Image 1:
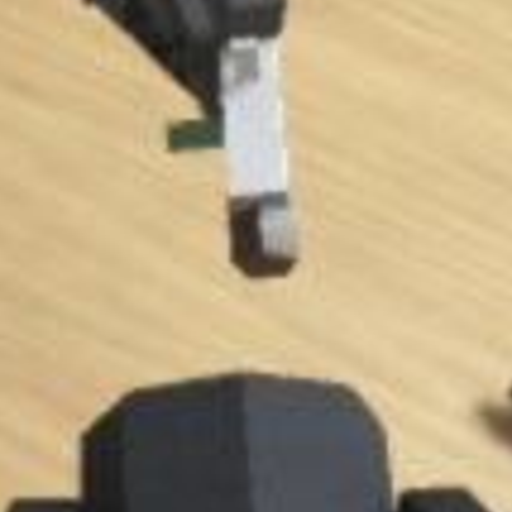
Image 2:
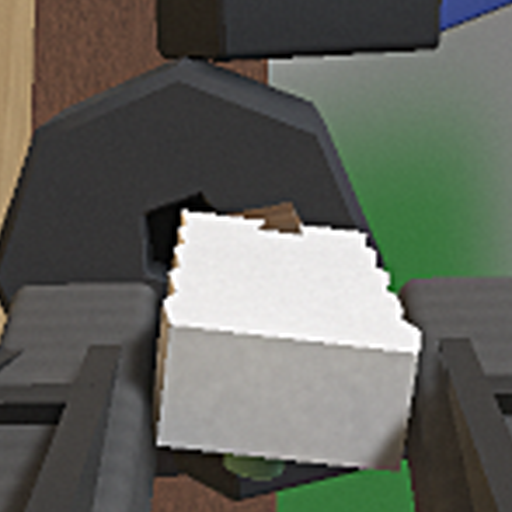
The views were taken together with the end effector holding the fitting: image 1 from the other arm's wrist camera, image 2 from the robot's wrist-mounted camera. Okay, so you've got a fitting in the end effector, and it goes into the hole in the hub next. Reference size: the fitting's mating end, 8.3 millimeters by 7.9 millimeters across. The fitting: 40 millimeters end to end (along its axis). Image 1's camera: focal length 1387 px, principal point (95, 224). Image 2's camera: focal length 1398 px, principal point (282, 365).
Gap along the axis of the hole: 17.0 mm
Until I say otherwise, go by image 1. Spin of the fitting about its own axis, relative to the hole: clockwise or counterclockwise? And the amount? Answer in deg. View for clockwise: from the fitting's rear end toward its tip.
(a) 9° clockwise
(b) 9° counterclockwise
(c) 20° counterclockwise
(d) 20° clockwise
a
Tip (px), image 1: (266, 267)
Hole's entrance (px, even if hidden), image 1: (253, 421)
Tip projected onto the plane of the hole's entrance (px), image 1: (277, 400)
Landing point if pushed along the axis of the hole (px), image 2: (263, 216)
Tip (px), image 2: (266, 251)
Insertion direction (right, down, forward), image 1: [0.02, 0.89, -0.46]
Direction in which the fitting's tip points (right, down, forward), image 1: [0.02, 0.89, -0.46]
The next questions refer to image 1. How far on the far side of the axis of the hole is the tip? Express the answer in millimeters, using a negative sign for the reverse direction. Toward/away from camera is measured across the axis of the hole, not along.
-6.7
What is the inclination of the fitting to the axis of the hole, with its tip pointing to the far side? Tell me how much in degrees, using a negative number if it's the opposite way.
0
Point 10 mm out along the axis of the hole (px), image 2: (181, 264)
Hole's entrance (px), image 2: (186, 243)
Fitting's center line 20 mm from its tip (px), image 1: (254, 125)
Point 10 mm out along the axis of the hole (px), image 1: (247, 344)
